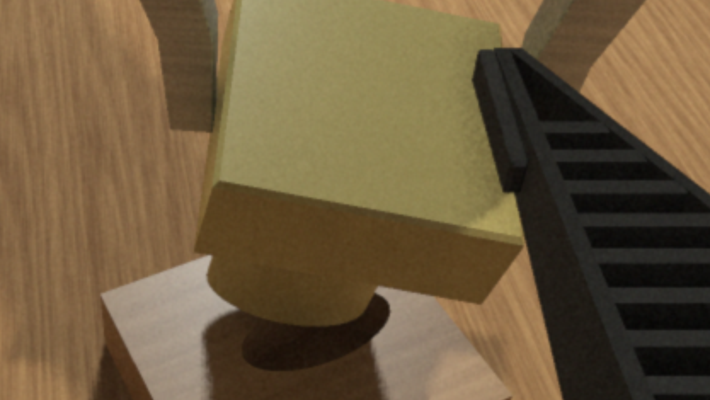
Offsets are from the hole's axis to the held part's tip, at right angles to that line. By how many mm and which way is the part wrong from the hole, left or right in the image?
8.4 mm left
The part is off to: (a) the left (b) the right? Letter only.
a
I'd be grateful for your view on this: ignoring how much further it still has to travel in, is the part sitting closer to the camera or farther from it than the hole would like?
farther
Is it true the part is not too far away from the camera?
No
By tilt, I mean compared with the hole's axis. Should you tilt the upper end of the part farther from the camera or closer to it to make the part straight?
farther
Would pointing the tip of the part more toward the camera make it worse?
No
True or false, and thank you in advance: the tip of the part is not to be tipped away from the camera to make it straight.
True
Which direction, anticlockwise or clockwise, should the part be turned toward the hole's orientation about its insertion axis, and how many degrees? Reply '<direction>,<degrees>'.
anticlockwise,31
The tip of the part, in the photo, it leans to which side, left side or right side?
left
